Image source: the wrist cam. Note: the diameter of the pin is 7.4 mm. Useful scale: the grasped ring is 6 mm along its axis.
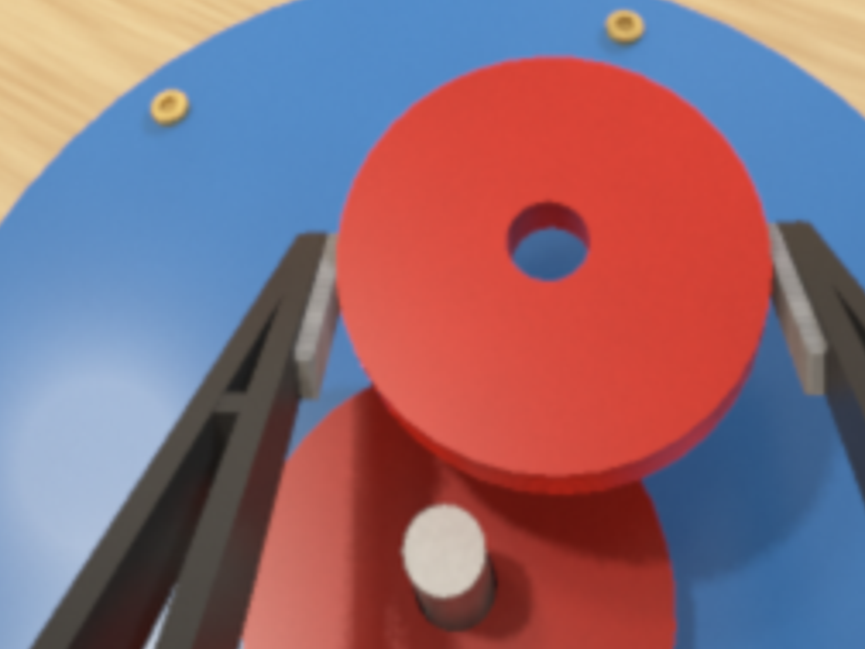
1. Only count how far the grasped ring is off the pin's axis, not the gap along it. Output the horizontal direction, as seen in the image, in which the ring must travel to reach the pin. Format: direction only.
left
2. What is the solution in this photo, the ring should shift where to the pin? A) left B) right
A
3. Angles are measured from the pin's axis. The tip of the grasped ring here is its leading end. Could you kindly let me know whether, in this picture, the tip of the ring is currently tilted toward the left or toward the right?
The tip is tilted toward the right.
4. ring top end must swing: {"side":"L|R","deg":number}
{"side":"R","deg":2}
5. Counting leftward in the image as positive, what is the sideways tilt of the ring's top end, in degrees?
2°
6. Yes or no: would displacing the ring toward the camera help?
Yes
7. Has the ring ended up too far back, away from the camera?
Yes
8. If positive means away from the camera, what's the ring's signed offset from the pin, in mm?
+23.4 mm
